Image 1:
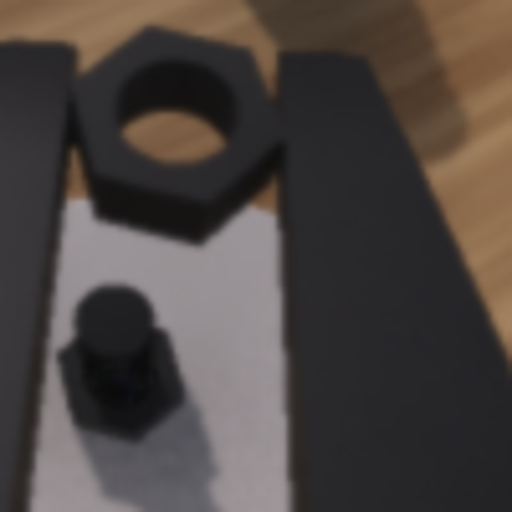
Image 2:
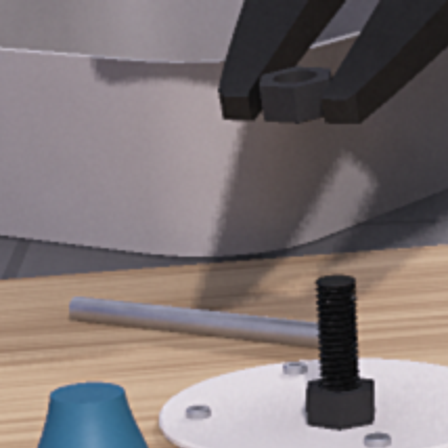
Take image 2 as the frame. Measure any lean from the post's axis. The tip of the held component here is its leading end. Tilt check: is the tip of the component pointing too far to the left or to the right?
right
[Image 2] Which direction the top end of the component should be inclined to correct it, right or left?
It should be inclined to the right.
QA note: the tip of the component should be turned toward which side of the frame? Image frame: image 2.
Left
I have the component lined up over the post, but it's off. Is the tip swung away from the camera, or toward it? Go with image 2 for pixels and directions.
Away from the camera.
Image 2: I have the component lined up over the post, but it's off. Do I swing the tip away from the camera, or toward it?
Toward the camera.
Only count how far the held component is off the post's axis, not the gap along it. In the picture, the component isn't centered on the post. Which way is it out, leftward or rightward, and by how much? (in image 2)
Leftward, 5.3 mm
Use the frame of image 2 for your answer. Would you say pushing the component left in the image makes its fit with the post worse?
Yes
